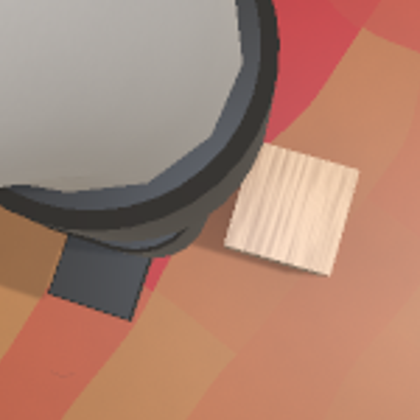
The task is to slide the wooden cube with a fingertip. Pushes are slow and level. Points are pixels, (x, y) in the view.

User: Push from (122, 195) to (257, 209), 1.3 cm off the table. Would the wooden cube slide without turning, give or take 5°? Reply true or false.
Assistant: true
